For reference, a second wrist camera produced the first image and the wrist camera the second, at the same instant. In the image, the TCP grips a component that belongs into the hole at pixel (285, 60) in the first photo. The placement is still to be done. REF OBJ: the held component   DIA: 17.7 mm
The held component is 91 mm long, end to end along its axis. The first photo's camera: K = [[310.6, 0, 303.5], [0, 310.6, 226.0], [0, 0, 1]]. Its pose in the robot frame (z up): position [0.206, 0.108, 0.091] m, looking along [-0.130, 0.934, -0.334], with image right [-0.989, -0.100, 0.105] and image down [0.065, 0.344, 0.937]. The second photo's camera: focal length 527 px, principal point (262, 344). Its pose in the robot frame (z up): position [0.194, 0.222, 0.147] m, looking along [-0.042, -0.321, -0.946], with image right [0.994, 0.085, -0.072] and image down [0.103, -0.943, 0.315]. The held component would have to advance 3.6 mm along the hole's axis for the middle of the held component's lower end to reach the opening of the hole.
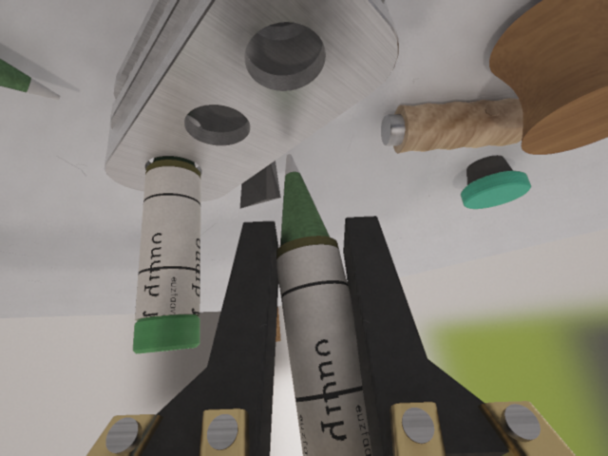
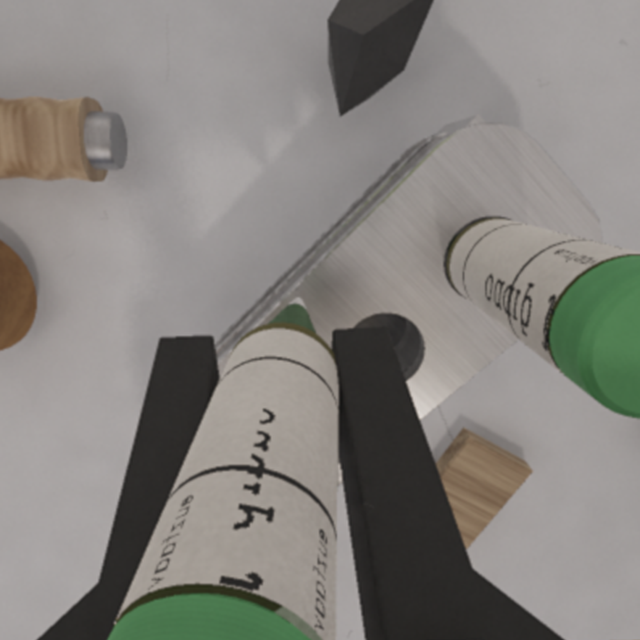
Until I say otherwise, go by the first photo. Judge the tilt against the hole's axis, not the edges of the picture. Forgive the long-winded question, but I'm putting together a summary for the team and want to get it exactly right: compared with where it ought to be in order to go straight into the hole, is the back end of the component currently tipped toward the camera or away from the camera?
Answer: Toward

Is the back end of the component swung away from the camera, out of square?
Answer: No

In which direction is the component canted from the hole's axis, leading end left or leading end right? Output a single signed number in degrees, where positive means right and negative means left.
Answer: -4

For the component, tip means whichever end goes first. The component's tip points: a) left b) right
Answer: a

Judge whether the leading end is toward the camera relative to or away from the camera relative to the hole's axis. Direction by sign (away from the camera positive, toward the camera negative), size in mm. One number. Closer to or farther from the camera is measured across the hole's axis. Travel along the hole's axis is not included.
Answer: 33.5
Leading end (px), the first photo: (289, 155)
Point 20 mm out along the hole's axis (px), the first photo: (293, 134)
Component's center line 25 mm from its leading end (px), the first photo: (301, 223)
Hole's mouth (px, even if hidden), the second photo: (293, 431)
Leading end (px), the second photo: (298, 301)
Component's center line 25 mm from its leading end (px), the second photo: (287, 350)
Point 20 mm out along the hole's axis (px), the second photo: (291, 476)
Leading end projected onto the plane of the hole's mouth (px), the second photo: (298, 297)
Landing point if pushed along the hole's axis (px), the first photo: (288, 146)
